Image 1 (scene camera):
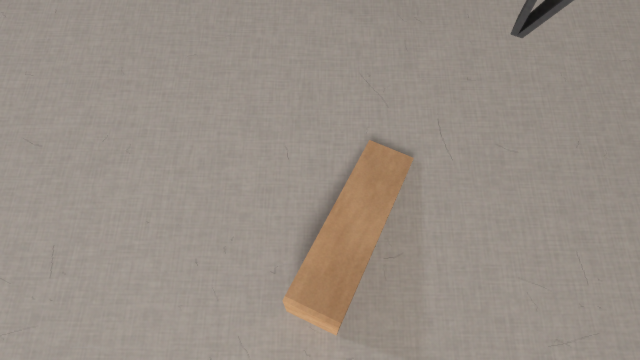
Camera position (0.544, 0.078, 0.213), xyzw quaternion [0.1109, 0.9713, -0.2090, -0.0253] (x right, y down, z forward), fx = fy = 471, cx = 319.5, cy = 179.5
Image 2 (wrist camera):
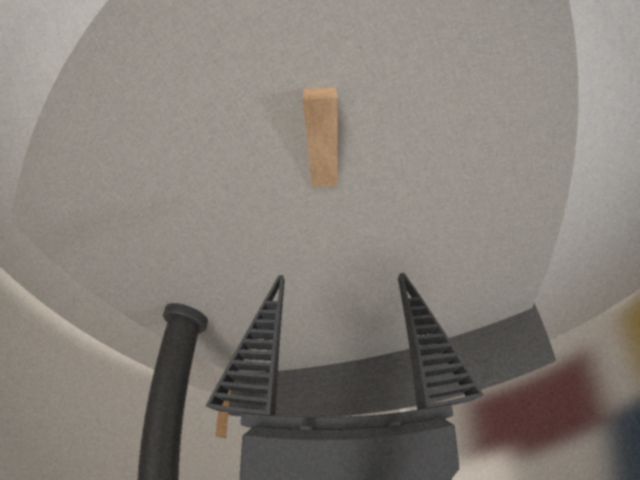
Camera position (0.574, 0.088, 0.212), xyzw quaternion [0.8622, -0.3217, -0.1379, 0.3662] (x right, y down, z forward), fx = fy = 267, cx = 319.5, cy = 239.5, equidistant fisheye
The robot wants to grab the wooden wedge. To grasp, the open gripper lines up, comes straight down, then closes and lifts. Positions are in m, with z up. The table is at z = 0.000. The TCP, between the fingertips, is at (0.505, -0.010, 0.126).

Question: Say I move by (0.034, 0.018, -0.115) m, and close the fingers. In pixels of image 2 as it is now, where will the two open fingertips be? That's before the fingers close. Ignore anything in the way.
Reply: (313, 131) and (392, 132)

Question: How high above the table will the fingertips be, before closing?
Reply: 0.011 m

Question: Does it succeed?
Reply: No.

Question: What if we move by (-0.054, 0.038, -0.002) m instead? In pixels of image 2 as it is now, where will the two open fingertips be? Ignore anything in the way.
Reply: (184, 278) and (282, 281)

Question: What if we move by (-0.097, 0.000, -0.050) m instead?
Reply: (216, 272) and (285, 273)
